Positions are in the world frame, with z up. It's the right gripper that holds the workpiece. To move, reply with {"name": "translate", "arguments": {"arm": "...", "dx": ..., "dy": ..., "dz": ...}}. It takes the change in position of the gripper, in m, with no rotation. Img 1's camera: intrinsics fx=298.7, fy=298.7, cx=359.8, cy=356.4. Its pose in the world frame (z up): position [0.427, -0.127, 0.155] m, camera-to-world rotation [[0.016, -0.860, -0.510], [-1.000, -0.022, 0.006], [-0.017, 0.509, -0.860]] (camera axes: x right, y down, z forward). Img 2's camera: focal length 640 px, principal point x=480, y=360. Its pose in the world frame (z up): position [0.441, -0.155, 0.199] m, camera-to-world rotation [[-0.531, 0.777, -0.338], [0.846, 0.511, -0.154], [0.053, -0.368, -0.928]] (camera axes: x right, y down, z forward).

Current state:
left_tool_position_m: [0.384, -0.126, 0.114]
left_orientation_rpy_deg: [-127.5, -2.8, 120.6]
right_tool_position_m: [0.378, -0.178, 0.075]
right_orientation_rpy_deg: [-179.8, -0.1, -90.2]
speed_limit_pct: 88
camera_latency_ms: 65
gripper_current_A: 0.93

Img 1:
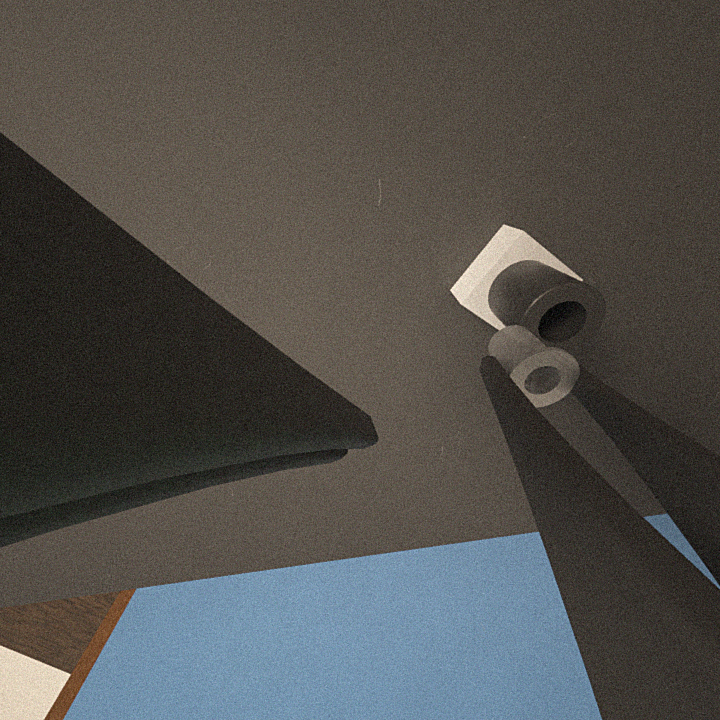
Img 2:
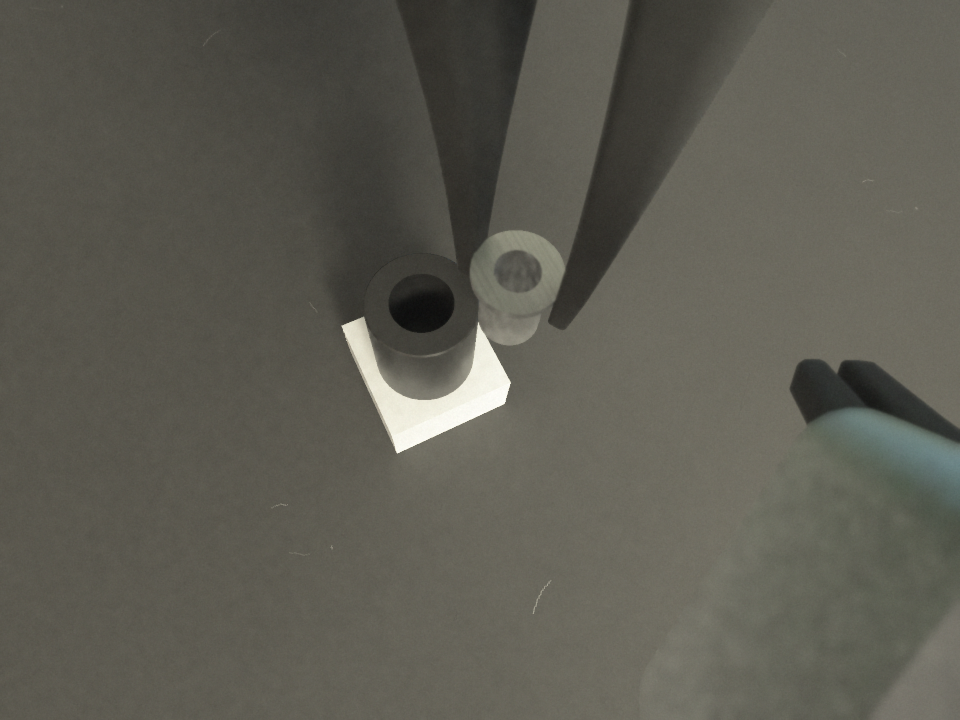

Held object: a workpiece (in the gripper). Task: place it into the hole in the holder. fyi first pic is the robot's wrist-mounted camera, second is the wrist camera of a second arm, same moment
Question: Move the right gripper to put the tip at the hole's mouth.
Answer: {"name": "translate", "arguments": {"arm": "right", "dx": 0.004, "dy": -0.022, "dz": -0.010}}
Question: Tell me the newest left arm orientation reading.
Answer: [-127.5, -2.8, 120.6]
